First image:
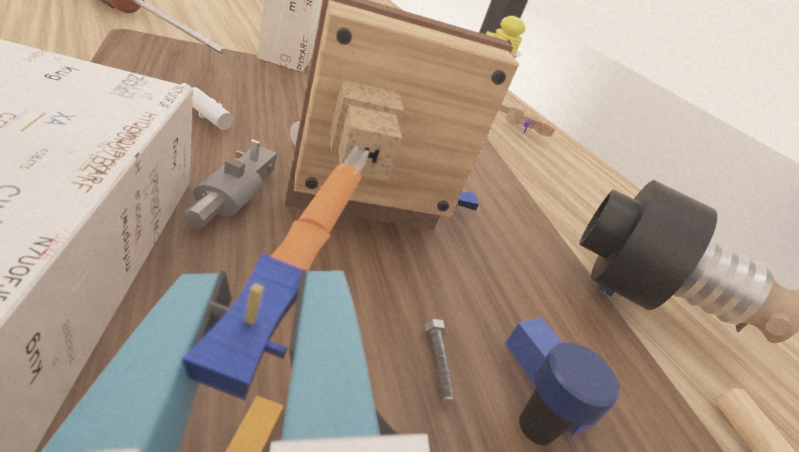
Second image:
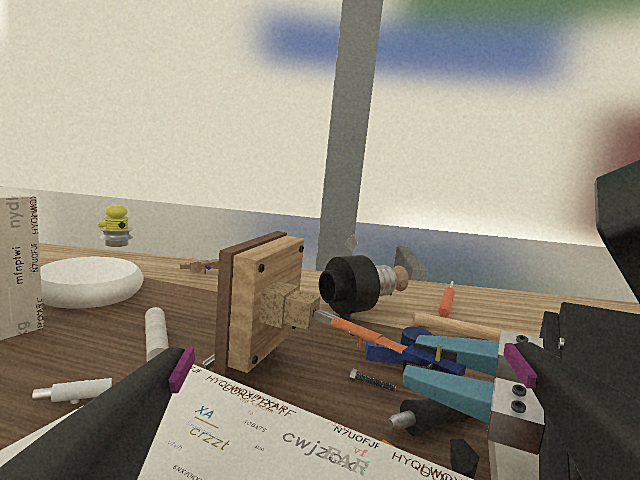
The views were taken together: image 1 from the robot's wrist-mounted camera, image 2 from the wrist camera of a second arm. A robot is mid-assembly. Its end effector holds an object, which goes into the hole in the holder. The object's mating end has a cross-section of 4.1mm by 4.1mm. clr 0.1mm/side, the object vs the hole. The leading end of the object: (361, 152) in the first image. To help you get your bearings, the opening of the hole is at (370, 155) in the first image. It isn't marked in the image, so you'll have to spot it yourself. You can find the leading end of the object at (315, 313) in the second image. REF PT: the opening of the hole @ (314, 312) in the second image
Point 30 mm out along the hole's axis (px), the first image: (380, 220)
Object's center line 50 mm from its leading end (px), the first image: (294, 256)
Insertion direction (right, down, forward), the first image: [-0.13, -0.62, 0.77]
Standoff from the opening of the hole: 2 mm
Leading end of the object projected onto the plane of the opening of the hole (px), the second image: (312, 312)
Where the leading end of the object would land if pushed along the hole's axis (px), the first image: (361, 150)
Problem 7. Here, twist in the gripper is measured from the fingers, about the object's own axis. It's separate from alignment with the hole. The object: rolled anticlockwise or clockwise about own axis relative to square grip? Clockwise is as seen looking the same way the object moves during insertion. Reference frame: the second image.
Clockwise
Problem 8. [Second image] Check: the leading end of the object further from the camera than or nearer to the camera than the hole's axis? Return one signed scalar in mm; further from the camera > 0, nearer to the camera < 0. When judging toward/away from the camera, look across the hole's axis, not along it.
-3
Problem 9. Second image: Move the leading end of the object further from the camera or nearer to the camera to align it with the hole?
Further
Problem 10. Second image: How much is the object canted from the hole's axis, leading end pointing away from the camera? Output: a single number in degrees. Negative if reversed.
18
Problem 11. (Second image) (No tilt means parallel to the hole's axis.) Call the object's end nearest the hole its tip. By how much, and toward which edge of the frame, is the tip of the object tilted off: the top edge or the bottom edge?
7° toward the top edge
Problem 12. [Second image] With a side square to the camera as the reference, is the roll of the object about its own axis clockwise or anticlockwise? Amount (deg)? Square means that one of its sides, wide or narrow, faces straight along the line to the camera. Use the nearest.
Can't tell exactly from this view: probably between 7° clockwise and 52° anticlockwise. I'd look again from closer, or from another side.
